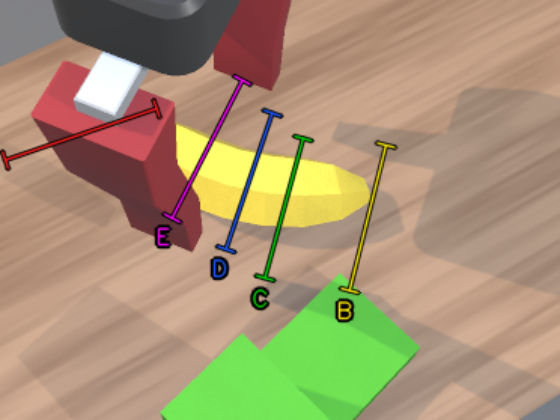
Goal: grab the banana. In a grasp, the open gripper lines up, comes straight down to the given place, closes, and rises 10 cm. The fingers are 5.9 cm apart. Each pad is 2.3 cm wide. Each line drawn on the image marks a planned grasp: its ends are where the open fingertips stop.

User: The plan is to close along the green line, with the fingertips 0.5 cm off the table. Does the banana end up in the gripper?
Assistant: Yes
